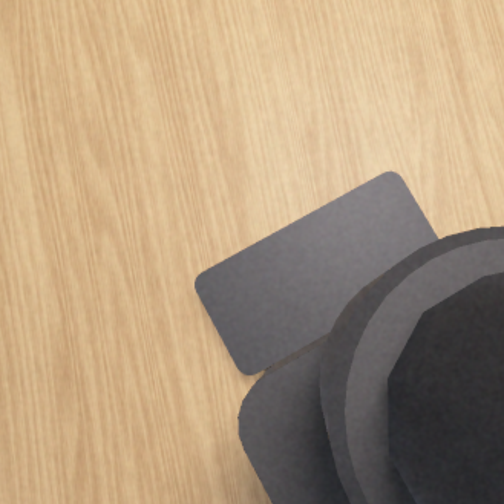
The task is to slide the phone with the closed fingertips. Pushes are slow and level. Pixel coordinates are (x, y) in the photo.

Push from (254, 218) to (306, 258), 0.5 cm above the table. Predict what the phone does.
It slides along with almost no turn.
